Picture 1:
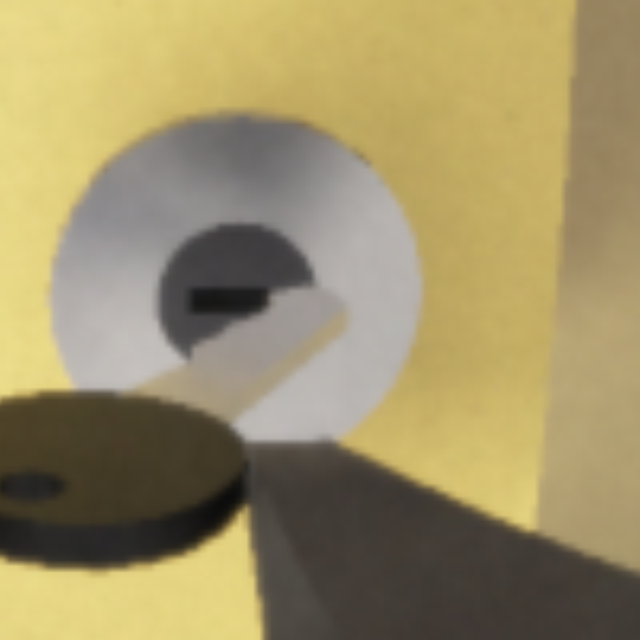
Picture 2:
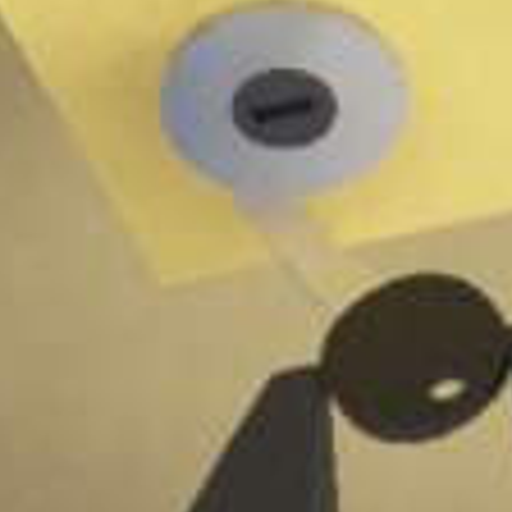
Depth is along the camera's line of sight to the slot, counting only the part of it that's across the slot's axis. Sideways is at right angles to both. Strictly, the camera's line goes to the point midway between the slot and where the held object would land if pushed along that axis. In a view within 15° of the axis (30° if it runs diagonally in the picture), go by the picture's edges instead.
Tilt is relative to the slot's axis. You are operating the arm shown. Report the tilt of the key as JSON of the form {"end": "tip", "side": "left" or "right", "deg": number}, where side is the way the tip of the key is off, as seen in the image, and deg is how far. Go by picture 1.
{"end": "tip", "side": "right", "deg": 28}
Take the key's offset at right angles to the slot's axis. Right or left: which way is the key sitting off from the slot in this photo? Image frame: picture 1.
right
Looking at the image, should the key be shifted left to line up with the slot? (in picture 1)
Yes
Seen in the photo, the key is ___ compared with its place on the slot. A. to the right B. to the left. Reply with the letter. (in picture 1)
A
